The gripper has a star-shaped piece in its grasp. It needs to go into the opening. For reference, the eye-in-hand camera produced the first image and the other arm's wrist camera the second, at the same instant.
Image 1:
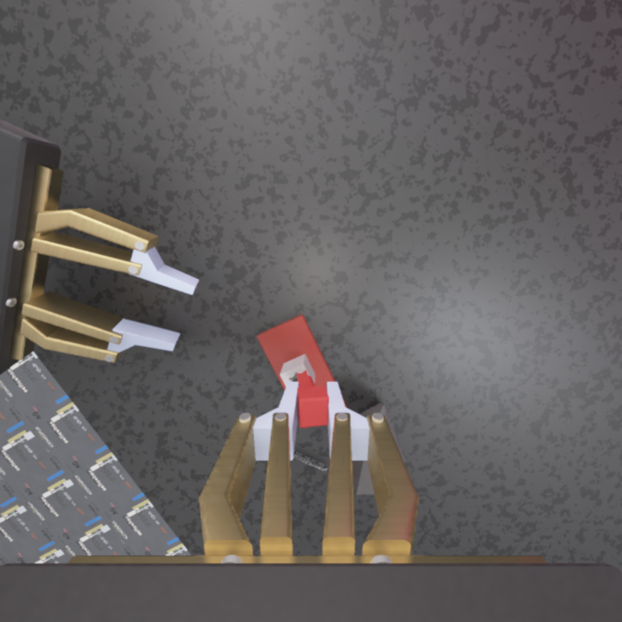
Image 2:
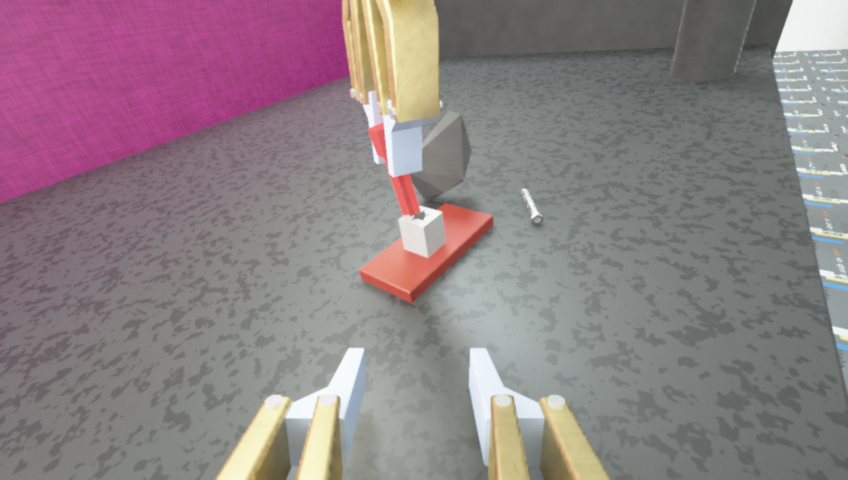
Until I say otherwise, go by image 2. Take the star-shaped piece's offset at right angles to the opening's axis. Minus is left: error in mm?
-3.8 mm
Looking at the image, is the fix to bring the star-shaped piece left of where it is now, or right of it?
The fix is to bring it right.
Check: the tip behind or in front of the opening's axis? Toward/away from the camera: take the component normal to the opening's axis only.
Behind
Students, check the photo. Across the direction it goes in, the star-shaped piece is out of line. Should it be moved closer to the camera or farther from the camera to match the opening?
Closer
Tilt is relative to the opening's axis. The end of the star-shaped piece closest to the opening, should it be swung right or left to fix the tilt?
It should be swung left.
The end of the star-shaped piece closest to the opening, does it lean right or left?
It leans right.
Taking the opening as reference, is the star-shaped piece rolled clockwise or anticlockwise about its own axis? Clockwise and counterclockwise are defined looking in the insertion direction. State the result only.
Clockwise
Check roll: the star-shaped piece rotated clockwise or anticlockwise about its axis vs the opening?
Clockwise
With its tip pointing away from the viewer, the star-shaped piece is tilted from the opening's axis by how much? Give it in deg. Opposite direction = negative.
-7
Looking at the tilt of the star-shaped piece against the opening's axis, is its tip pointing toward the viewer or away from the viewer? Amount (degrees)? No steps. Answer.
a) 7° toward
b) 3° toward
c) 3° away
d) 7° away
a
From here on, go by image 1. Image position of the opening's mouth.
(297, 380)
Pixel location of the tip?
(303, 377)
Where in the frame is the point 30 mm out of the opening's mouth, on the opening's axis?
(292, 403)
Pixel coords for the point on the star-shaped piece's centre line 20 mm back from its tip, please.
(307, 389)
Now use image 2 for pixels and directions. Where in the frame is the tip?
(412, 212)
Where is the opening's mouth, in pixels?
(420, 215)
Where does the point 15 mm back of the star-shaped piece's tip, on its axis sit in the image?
(404, 187)
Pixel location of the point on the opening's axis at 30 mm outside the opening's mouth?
(411, 164)
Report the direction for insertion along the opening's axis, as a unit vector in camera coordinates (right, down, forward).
[0.14, 0.82, 0.56]
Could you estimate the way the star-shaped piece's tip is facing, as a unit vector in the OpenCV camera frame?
[0.27, 0.86, 0.44]
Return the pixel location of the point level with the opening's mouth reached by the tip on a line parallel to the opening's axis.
(413, 214)
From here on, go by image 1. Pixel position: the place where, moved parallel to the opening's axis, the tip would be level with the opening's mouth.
(303, 376)
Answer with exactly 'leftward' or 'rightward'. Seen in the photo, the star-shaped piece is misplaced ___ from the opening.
rightward
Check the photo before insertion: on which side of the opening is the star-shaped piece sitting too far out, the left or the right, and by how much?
The right, 3.7 mm
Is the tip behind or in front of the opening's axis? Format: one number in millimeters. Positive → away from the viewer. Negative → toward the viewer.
-3.1
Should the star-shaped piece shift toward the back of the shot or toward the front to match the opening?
Toward the back
